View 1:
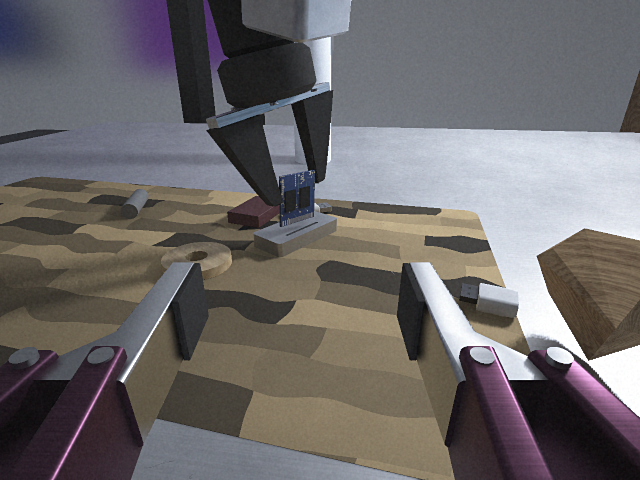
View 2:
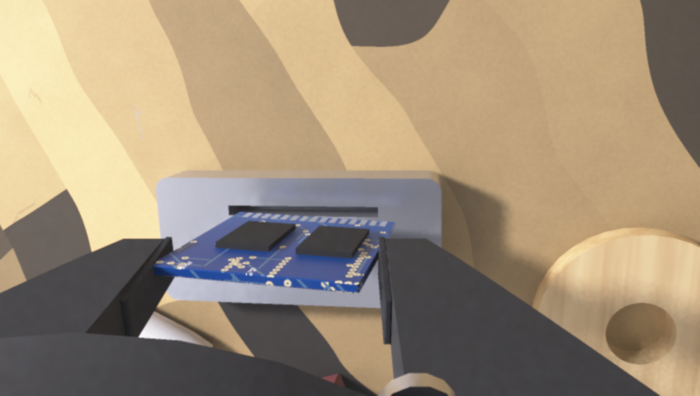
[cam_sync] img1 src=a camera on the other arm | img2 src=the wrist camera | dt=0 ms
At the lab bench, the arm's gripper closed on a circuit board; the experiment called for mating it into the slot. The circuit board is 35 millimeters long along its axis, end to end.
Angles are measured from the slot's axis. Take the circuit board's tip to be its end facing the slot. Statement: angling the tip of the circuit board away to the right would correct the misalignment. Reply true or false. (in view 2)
false

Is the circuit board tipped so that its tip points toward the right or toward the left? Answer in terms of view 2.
Its tip points toward the right.

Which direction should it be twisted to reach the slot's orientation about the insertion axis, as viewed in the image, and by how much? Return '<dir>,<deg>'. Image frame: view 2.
counterclockwise,2

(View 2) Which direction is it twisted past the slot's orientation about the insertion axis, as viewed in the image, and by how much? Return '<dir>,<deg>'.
clockwise,2

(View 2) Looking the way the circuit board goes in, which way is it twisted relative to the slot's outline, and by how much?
Clockwise, 2°

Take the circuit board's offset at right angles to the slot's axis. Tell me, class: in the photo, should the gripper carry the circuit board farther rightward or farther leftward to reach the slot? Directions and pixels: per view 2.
It should carry it farther leftward.

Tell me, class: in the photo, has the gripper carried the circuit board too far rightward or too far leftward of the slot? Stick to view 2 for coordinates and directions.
It has carried it too far rightward.

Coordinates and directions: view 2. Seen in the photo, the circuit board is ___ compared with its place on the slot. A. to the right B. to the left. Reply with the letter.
A
